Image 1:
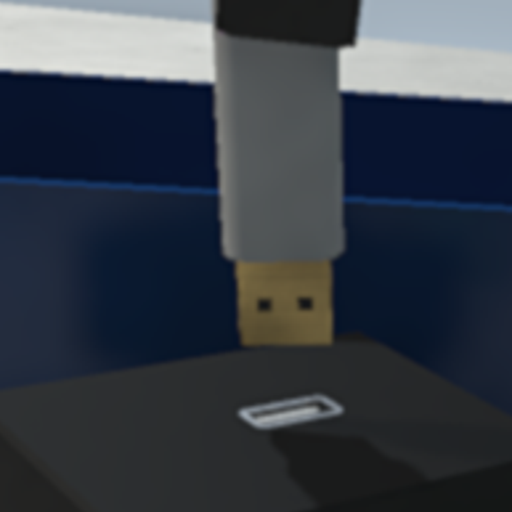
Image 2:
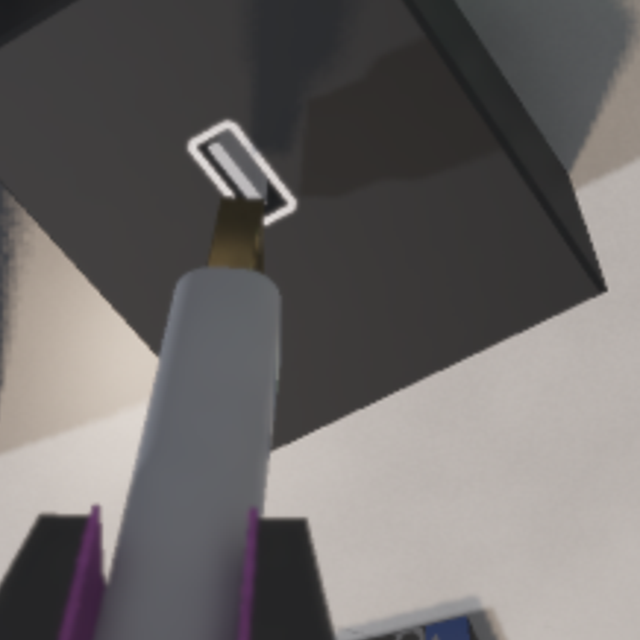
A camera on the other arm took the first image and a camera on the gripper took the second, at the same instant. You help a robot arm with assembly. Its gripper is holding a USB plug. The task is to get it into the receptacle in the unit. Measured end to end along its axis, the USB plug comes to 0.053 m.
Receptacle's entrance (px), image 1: x=291, y=411
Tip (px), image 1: x=287, y=340
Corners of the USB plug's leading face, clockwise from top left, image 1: x=243, y=335, x=332, y=334, x=331, y=345, x=241, y=346
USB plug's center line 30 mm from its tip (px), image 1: x=279, y=113
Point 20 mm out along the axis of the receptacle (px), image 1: x=299, y=271
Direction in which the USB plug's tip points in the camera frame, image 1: [0.01, 0.92, 0.38]
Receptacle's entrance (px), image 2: x=242, y=175
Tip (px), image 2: x=243, y=240
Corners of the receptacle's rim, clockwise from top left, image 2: x=194, y=146, x=229, y=126, x=290, y=204, x=256, y=222
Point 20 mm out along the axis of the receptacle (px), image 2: x=225, y=289
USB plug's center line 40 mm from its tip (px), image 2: x=181, y=607
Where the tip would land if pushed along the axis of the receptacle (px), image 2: x=251, y=183
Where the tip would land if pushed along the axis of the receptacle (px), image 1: x=283, y=413

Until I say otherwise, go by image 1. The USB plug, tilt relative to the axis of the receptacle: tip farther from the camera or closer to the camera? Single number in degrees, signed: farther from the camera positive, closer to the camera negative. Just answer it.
-2

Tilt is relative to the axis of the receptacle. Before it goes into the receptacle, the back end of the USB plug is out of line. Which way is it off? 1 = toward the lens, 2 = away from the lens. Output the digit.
2

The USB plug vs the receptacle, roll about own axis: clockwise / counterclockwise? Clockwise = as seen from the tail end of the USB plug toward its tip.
Clockwise

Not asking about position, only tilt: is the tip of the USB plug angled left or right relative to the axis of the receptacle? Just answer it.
Right

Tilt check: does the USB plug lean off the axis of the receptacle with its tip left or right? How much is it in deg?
Right, 5°

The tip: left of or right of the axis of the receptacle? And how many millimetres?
Left, 1.1 mm

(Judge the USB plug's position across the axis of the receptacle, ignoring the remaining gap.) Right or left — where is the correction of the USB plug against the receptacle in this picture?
Right

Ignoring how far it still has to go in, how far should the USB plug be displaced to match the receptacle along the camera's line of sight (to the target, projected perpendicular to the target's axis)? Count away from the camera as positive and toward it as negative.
+0.9 mm

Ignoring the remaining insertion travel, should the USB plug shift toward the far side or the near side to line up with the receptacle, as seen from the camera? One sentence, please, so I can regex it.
It should shift toward the far side.

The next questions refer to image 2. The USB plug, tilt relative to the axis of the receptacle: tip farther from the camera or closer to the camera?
Closer

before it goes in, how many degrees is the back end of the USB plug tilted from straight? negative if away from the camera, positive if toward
-5°

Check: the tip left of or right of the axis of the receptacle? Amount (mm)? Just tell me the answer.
Right, 1.0 mm

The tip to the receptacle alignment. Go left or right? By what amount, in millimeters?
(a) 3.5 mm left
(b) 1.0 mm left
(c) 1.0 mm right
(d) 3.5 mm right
b
